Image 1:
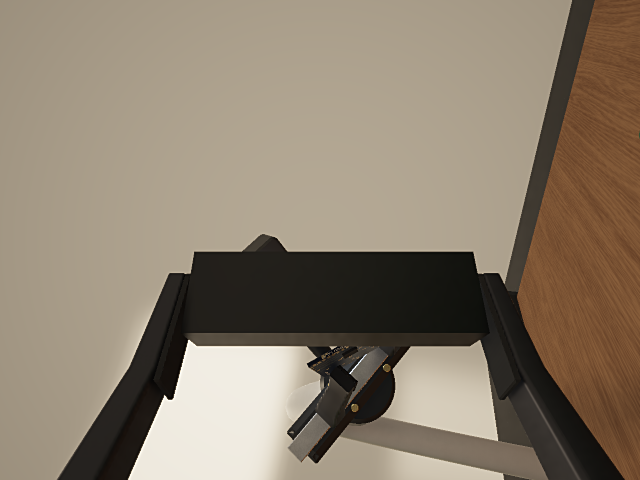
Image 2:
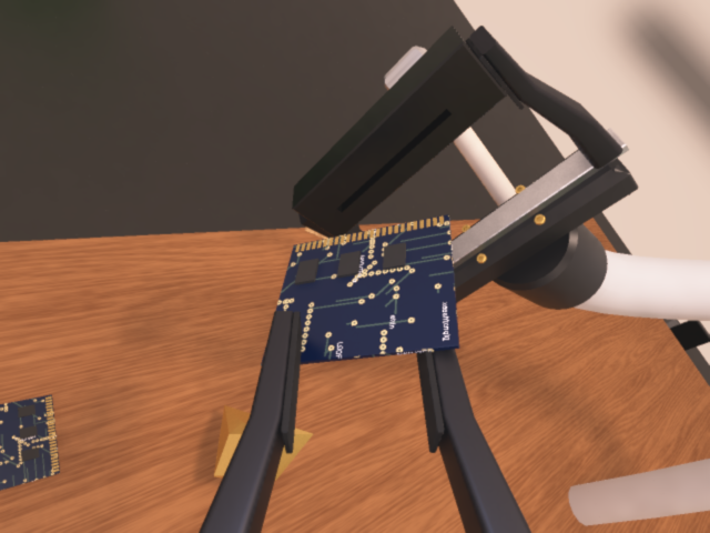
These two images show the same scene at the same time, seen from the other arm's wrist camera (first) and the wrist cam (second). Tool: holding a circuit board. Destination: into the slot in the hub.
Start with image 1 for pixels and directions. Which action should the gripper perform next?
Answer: Swing the circuit board's tail end 6 deg to the left and 6 deg nearer to the camera, pivoting on its leading end. Turn it 27 deg anticlockwise, as seen from its tail end. Move the circuit board 11.0 mm to the left and 5.6 mm nearer to the camera. Then slide it straight in.
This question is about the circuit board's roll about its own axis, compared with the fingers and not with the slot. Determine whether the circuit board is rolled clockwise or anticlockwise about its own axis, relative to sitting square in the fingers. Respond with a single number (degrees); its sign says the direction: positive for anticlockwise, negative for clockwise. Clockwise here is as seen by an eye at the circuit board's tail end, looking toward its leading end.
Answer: 21
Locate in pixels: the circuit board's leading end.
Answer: (369, 331)
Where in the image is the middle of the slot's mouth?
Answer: (339, 314)
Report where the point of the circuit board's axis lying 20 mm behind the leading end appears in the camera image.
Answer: (370, 340)
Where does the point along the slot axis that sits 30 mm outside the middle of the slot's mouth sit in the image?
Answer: (336, 337)
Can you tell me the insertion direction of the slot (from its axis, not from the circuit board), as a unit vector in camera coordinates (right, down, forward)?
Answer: [0.00, -0.47, -0.88]
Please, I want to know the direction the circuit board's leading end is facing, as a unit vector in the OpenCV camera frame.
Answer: [-0.14, -0.40, -0.91]
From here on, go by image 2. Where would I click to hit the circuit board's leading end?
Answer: (367, 232)
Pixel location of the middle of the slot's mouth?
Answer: (389, 165)
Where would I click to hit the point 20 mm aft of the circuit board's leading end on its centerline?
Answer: (362, 278)
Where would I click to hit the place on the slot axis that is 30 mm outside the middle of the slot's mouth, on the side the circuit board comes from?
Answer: (400, 217)
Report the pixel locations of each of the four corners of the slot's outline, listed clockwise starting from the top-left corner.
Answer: (336, 208), (446, 108), (451, 114), (341, 212)
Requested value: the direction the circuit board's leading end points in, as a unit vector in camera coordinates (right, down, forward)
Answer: [0.10, -0.73, 0.68]
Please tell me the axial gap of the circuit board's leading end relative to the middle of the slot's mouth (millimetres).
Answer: 27.4
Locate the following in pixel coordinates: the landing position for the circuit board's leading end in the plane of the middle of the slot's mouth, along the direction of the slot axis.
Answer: (362, 184)
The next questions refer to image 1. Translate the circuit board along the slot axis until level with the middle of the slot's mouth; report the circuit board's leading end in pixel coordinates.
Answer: (378, 308)
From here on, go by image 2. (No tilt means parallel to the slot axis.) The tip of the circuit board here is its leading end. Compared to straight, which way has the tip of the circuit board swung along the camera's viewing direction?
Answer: Toward the camera
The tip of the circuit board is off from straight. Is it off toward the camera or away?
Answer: toward
